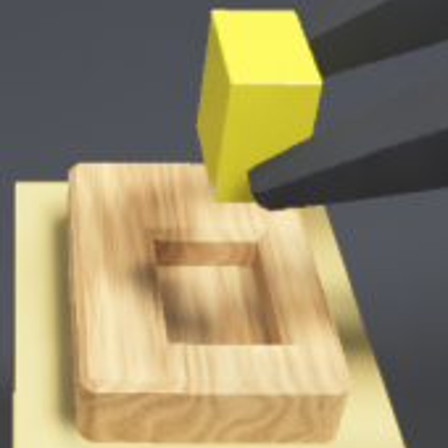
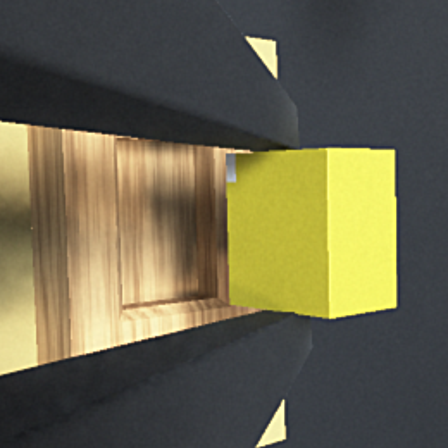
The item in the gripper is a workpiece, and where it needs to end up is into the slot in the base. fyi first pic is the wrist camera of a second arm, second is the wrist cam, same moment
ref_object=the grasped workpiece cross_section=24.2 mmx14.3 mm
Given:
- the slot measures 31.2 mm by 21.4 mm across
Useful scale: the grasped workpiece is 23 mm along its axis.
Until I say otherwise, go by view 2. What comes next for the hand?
It's lined up and straight, so slide it straight in.
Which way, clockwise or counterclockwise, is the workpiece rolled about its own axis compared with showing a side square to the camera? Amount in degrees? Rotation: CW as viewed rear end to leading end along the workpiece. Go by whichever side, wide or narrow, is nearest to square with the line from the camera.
counterclockwise, 4 degrees
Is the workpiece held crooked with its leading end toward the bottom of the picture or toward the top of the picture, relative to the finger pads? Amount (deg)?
up, 4 degrees
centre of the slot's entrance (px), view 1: (216, 282)
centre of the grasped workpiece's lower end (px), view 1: (244, 164)
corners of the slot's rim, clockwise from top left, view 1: (153, 233), (258, 234), (285, 338), (168, 337)
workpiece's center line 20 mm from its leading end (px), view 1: (261, 63)
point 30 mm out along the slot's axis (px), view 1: (236, 151)
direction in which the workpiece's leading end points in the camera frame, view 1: [-0.03, 0.76, 0.65]
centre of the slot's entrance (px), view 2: (175, 222)
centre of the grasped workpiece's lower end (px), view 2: (261, 227)
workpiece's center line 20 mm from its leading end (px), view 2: (347, 230)
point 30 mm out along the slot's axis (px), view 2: (281, 225)
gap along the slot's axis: 27.2 mm
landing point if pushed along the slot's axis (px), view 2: (167, 224)
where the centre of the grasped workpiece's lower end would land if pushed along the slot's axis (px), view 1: (225, 282)
